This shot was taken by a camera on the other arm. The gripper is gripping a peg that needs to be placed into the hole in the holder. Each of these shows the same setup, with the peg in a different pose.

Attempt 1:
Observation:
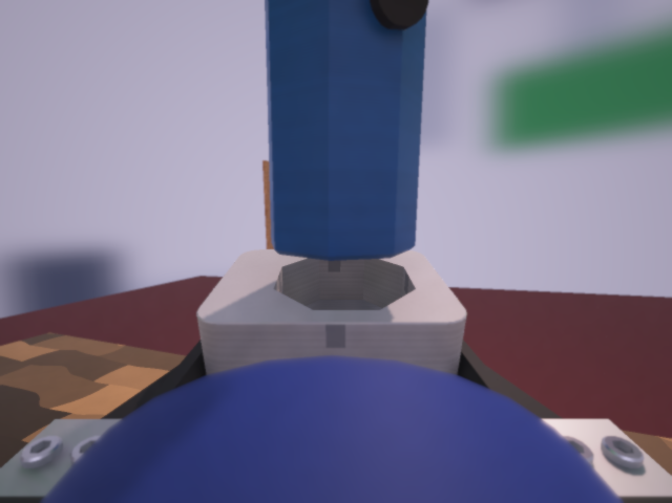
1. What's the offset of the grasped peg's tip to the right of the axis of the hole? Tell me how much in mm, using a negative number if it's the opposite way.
-1.0

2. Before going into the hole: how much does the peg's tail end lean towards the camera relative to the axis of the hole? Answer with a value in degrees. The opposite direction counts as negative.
-10

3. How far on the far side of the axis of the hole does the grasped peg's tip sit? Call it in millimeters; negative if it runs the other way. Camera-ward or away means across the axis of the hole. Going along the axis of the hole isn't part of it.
-6.0

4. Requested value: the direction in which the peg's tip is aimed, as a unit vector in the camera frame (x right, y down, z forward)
[0.00, 0.99, 0.17]

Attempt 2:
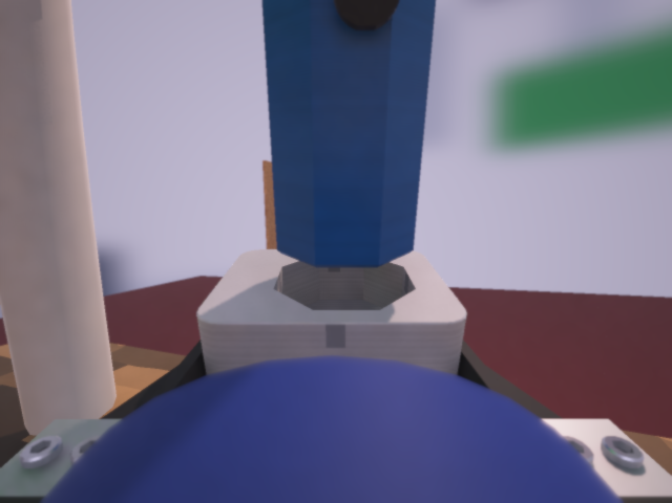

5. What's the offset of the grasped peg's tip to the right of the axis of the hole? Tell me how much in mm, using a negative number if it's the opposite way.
0.0

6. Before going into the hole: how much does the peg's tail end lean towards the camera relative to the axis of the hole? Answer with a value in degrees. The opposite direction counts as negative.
0

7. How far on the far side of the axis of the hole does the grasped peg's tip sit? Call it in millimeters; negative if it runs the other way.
0.0

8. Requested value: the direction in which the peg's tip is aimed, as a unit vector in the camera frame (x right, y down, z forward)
[0.00, 0.94, 0.34]

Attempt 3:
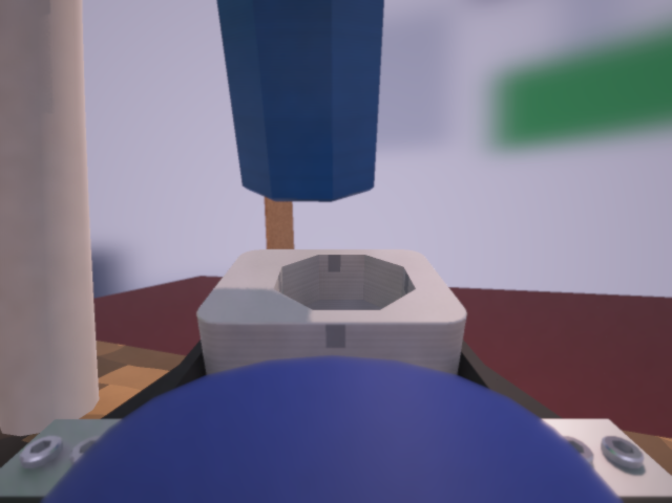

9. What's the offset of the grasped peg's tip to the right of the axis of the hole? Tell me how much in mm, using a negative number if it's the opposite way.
-10.3

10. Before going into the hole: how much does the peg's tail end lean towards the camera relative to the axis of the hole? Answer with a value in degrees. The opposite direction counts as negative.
8

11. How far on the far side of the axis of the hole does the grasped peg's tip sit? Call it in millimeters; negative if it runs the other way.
9.0

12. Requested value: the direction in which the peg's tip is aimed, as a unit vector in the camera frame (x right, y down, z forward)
[0.01, 0.89, 0.46]

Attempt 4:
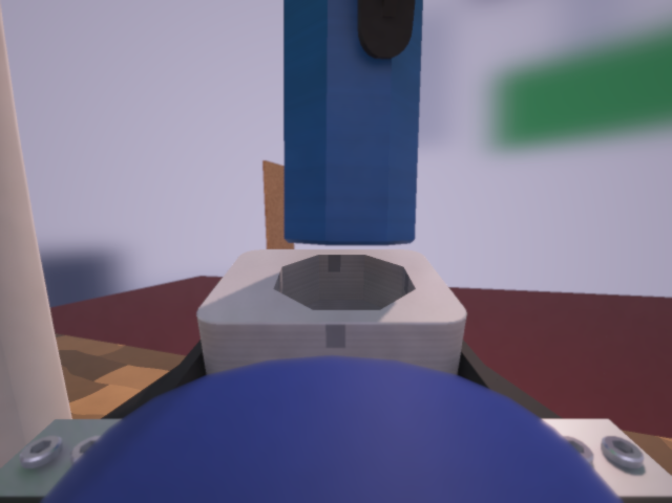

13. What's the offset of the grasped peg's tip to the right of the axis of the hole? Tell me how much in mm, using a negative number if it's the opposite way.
0.9

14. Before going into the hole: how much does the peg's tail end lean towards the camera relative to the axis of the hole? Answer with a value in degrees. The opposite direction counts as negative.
-15

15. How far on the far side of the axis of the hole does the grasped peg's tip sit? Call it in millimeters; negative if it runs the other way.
3.6

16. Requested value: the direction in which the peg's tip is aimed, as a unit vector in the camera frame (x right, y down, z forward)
[-0.01, 1.00, 0.09]

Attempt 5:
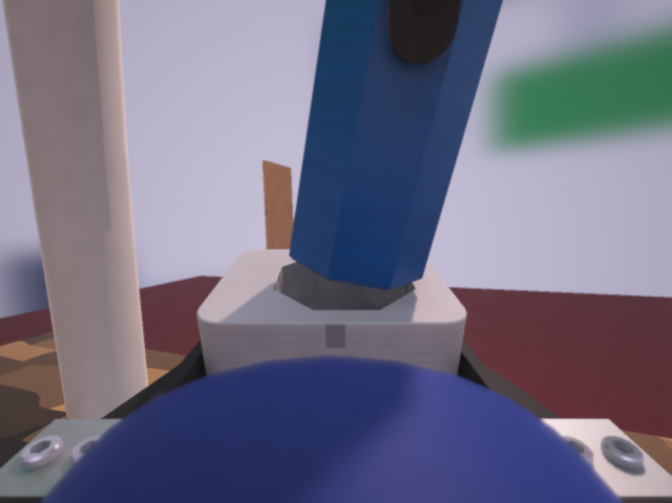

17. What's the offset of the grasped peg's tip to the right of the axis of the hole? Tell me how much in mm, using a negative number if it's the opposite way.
3.1

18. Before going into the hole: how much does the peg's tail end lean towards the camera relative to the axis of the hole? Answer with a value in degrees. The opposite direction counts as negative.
-2

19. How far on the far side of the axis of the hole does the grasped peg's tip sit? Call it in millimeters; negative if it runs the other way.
-1.2

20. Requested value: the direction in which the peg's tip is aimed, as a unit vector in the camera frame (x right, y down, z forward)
[-0.18, 0.93, 0.31]

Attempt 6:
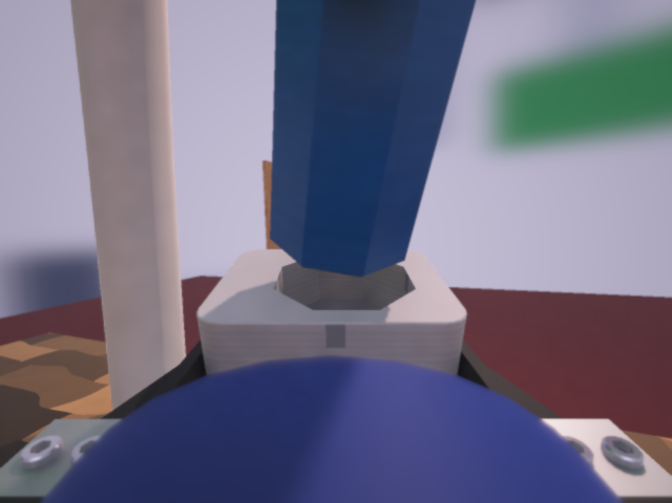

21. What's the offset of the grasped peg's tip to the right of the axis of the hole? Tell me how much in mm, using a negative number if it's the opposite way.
-1.6

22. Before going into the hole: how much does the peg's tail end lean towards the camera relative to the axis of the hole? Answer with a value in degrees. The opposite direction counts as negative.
10

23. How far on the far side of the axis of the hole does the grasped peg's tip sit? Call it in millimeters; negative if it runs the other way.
-0.1

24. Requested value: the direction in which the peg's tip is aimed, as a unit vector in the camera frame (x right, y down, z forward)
[-0.12, 0.86, 0.50]

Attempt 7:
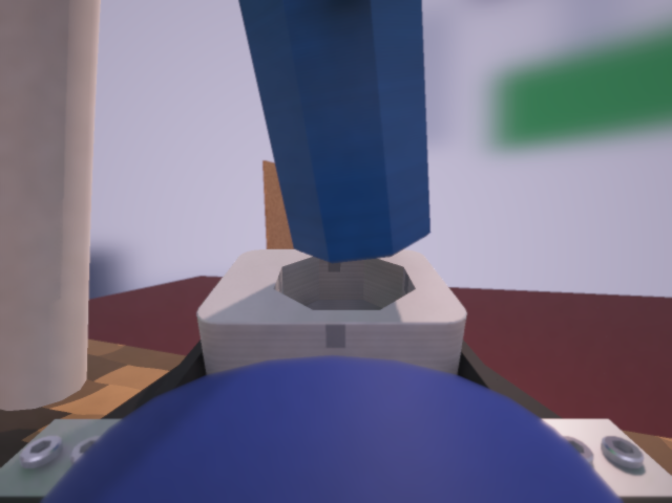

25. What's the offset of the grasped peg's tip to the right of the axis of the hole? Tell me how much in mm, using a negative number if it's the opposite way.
4.9

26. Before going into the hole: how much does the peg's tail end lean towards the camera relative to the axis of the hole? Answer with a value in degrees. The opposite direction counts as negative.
4

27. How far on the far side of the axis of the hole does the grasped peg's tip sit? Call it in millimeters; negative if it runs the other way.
0.7

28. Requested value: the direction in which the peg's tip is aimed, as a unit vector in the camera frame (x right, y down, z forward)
[0.16, 0.91, 0.40]

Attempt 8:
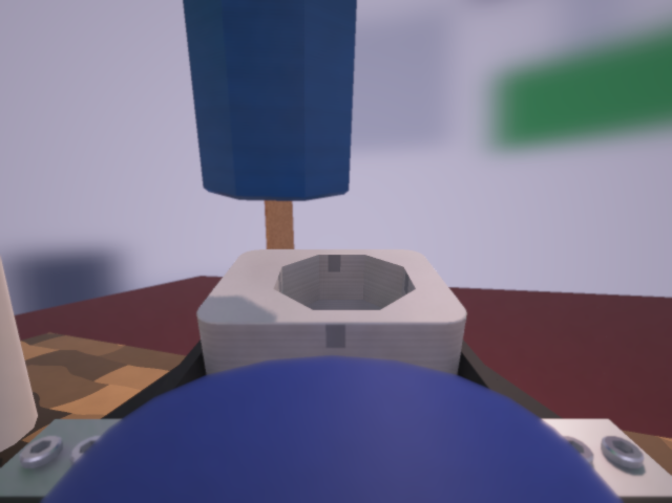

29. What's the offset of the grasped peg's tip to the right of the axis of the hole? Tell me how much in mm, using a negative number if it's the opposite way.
-18.7

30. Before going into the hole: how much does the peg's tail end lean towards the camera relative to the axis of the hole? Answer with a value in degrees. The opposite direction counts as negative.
0

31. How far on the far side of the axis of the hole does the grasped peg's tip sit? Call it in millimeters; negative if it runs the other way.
1.5

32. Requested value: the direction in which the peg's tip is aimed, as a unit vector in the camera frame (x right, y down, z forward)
[-0.02, 0.94, 0.34]
